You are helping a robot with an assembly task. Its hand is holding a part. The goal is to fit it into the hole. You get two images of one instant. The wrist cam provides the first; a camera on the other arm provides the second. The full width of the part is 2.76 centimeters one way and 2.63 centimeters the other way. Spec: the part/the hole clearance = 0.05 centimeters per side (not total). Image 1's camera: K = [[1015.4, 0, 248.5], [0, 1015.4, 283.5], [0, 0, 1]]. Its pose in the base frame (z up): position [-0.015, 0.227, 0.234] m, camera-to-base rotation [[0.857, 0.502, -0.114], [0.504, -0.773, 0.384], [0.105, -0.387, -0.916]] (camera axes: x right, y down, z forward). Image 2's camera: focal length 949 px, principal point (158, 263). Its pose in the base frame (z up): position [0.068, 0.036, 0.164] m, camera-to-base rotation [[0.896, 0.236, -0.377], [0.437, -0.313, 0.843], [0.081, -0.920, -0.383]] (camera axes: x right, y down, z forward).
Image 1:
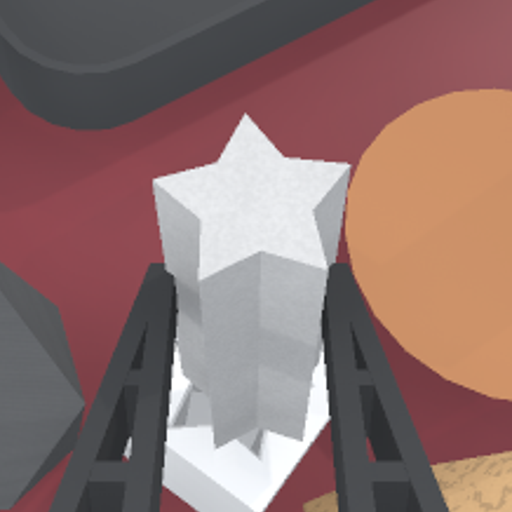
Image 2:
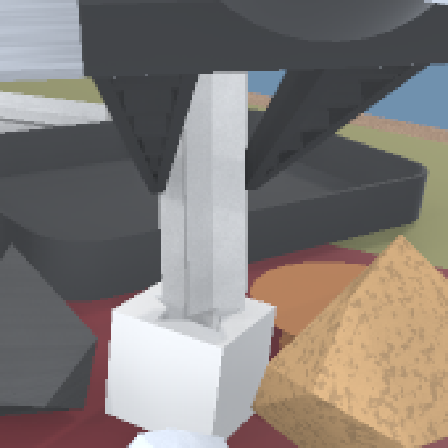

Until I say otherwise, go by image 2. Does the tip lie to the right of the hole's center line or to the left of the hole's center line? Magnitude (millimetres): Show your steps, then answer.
Tip at (208, 299), hole at (195, 308)
Gap along the axis ≈ 4.4 mm
Pushed straight in, it lands at (206, 312)
Its miss has a component of 11.3 px to the right
Scale that way ≈ 3.18 px/mm
Offset = 11.3 / 3.18 = 3.6 mm
Final answer: Right, 3.6 mm
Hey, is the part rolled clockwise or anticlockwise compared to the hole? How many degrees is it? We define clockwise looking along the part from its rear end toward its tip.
Anticlockwise, 23°
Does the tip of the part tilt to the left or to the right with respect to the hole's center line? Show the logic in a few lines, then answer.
Tip at (208, 299)
50 mm back along its center line: (206, 140)
If it were straight, that would be at (225, 144)
The difference has a component of 19.7 px to the left
At about 3.42 px/mm, that's 19.7 / 3.42 = 5.8 mm
Its rear end leans asin(5.8 / 50) = 7° that way, so its tip points to the right
Final answer: Right
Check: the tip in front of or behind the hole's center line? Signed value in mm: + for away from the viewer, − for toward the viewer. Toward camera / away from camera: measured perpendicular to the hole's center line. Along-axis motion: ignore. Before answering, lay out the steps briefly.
Image 2: tip at (208, 299), hole at (195, 308)
Image 1: tip at (253, 389), hole at (235, 383)
Let g be the gap along the axis, d the offset away from image 2's camera, and s the offset to the right in image 2
s ≈ 3.6 mm
In image 2 it looks 3.2 mm out along the axis: 0.91 g + 0.42 d = 3.2
In image 1 it looks -0.1 mm out along the axis: 0.31 g + 0.94 d + 0.11 s = -0.1
Solving: g = 4.4 mm, d = -2.0 mm
Final answer: -2.0
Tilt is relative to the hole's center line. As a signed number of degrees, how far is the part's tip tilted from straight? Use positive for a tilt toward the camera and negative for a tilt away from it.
+3°
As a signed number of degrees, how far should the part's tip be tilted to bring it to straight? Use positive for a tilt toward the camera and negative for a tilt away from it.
-3°
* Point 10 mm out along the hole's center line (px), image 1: (239, 368)
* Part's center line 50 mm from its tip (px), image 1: (254, 272)
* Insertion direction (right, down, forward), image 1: [-0.10, 0.39, 0.92]
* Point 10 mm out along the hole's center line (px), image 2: (198, 279)
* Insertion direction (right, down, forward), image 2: [-0.08, 0.92, 0.38]
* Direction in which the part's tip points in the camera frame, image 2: [0.03, 0.95, 0.32]
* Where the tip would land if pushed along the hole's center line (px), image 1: (250, 395)
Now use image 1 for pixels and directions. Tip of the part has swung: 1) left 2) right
2
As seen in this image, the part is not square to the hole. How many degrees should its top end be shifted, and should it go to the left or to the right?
7 degrees, to the right
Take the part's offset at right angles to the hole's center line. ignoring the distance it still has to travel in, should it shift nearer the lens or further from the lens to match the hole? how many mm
further from the lens, 1.4 mm
